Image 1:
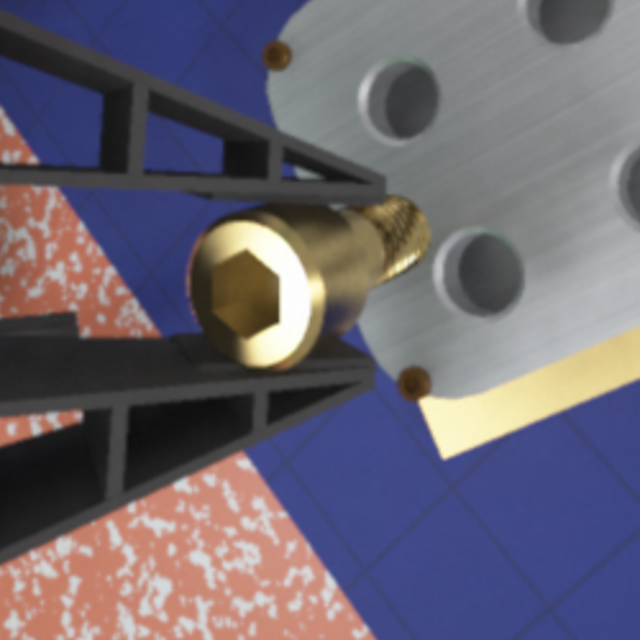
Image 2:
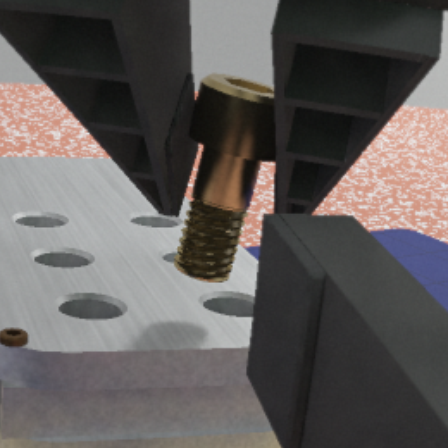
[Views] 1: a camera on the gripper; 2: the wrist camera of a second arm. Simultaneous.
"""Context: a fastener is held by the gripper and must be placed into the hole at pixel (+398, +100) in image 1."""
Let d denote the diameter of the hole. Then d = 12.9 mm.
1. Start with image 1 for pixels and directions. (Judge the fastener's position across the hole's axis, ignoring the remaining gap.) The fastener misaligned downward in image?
Yes
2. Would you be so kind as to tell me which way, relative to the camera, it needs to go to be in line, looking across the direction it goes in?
Away from the camera
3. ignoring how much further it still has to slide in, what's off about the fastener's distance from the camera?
it's too close
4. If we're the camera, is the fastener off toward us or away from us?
toward us
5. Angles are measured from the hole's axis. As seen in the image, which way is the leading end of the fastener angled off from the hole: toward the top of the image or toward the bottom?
top
